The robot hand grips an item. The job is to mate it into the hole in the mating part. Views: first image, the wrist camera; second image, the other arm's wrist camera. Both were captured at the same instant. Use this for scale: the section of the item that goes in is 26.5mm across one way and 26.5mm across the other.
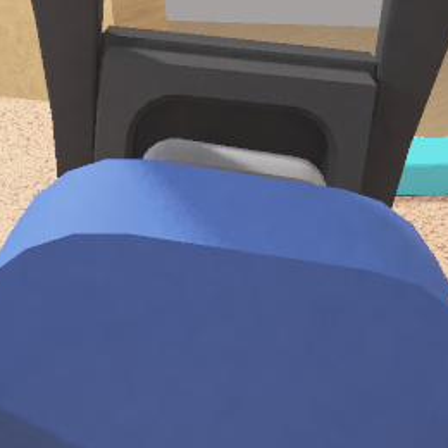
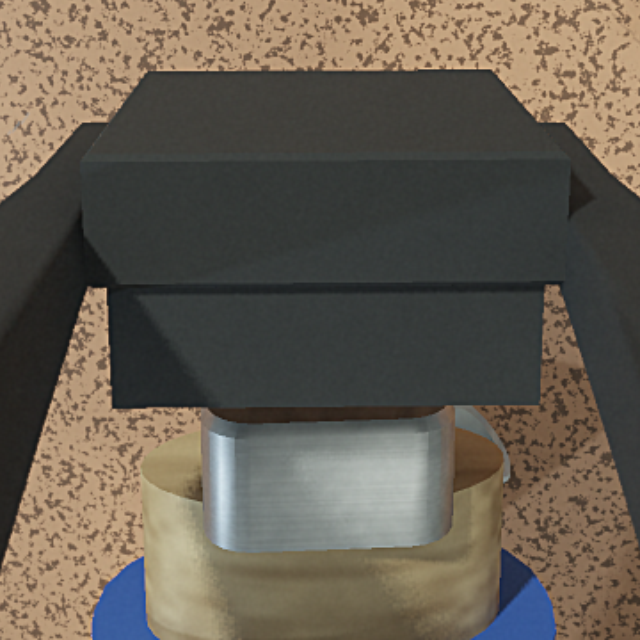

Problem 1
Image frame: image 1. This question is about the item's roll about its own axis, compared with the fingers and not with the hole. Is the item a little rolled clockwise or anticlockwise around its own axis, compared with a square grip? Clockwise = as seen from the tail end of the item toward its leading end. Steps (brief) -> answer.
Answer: Across its leading end, its midline runs from (136, 223) to (310, 249)
Square in the fingers, that would run from (135, 235) to (311, 237)
So it's rolled about 8° clockwise
So: Clockwise
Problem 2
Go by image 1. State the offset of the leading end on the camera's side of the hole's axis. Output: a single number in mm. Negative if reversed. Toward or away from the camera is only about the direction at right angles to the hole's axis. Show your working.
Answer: Image 1: leading end at (223, 236), hole at (225, 204)
Image 2: leading end at (323, 368), hole at (323, 325)
Let g be the gap along the axis, d the offset away from image 1's camera, and s the offset to the right in image 1
s ≈ -0.2 mm
In image 1 it looks 4.6 mm out along the axis: 0.26 g + 0.97 d = 4.6
In image 2 it looks 4.7 mm out along the axis: 0.93 g - 0.37 d + 0.03 s = 4.7
Solving: g = 6.3 mm, d = 3.1 mm
So: -3.1
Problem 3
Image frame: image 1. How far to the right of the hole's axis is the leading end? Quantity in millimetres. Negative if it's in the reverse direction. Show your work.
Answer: Leading end at (223, 236), hole at (225, 204)
Gap along the axis ≈ 6.3 mm
Pushed straight in, it lands at (223, 224)
Its miss has a component of 1.6 px to the left
Scale that way ≈ 6.77 px/mm
Offset = 1.6 / 6.77 = 0.2 mm
So: -0.2
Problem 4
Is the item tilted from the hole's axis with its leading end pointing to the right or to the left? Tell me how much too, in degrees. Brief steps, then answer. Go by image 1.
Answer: Leading end at (223, 236)
50 mm back along its center line: (221, 376)
If it were straight, that would be at (221, 376)
The difference has a component of 0.0 px to the left
At about 9.68 px/mm, that's 0.0 / 9.68 = 0.0 mm
Its tail end leans asin(0.0 / 50) = 0° that way
So: 0°
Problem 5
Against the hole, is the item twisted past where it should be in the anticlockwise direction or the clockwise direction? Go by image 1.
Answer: clockwise
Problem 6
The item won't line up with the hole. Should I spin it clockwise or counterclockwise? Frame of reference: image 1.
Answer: Spin it 3° counterclockwise.
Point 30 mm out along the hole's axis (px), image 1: (224, 268)
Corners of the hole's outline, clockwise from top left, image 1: (136, 97), (336, 117), (309, 305), (121, 286)
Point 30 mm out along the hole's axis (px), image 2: (323, 576)
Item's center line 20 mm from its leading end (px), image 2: (323, 532)
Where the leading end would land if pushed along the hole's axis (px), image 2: (323, 314)
